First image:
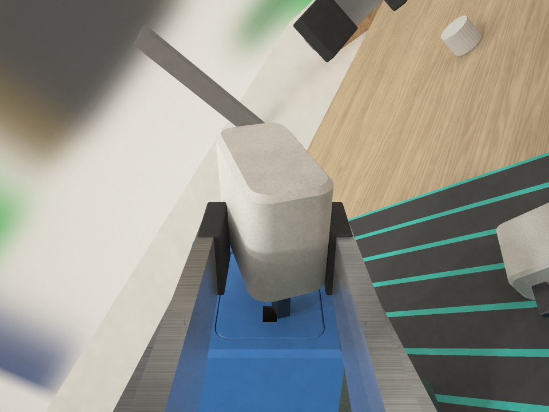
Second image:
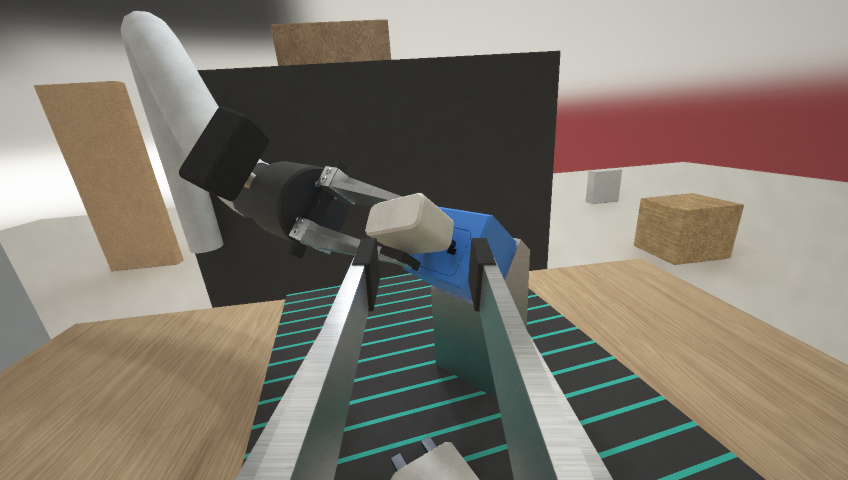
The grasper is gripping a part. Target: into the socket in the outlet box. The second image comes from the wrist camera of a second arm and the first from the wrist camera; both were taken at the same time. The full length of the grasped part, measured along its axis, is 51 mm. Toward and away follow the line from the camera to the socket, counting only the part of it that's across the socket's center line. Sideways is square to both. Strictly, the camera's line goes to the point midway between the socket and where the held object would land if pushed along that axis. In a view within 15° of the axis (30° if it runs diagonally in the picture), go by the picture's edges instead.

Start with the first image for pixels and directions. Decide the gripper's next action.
Turn the part 18.3 deg clockwise, as seen from its back end. Then guide it straight in.
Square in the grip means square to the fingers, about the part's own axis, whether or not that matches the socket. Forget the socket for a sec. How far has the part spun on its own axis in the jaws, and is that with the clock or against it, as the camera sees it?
18.3 degrees against the clock
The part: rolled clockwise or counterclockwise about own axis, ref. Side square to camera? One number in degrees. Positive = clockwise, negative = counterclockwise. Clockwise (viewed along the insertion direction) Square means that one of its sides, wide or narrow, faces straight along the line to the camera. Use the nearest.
-17.4
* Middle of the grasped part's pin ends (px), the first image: [270, 287]
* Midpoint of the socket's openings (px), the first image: [270, 289]
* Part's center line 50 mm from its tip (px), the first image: [269, 156]
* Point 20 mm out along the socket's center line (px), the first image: [269, 243]
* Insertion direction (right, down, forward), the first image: [0.00, 0.84, 0.53]
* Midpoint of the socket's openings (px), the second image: [439, 247]
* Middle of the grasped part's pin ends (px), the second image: [438, 247]
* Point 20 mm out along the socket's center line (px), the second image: [423, 236]
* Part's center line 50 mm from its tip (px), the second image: [392, 214]
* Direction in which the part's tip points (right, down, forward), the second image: [0.58, 0.41, 0.71]
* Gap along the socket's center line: 0.9 mm
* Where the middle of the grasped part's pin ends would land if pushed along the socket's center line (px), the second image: [439, 247]
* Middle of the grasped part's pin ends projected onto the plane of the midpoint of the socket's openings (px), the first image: [270, 289]
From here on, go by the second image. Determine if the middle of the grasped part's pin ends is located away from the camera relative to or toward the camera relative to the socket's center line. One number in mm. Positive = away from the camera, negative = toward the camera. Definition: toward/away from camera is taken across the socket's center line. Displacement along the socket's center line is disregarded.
0.0
